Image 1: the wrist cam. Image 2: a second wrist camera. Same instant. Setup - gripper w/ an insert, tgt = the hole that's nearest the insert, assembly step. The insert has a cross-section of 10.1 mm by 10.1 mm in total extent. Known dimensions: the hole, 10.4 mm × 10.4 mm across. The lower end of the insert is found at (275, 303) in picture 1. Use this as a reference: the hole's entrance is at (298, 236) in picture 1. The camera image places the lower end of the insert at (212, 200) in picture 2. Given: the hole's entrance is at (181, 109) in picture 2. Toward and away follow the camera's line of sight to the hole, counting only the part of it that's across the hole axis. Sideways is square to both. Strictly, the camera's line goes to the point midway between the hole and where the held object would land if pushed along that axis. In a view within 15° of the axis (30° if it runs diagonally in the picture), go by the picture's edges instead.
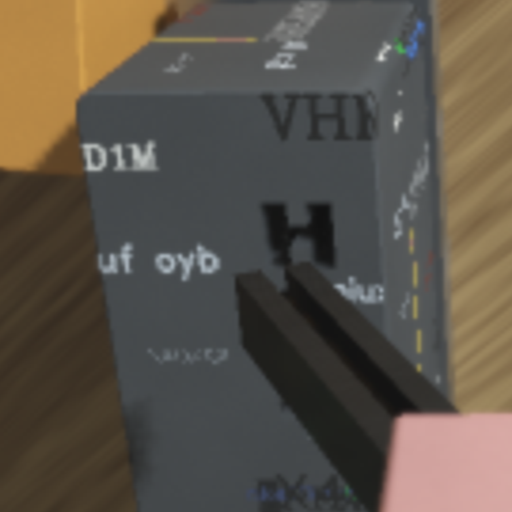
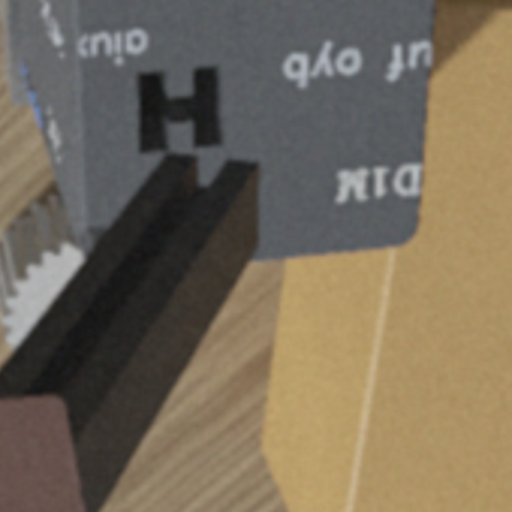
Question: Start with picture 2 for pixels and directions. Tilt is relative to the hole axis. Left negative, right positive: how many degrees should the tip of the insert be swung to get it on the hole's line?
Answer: -26°

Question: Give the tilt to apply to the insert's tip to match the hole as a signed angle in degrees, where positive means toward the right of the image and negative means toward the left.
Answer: -26°

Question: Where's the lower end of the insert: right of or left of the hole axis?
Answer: Left

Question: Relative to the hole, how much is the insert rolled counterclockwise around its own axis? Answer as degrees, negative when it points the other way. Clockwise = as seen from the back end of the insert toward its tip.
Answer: 0
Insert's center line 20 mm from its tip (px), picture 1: (326, 362)
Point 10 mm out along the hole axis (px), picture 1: (285, 261)
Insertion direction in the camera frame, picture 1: [0.02, -0.41, 0.91]
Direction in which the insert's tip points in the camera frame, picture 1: [-0.47, -0.37, 0.81]
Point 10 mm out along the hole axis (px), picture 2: (198, 143)
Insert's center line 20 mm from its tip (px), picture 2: (154, 286)
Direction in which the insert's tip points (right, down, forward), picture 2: [0.39, -0.47, 0.79]
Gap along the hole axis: 25.0 mm
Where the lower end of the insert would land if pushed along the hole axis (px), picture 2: (167, 111)
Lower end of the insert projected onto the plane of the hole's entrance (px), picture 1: (310, 236)
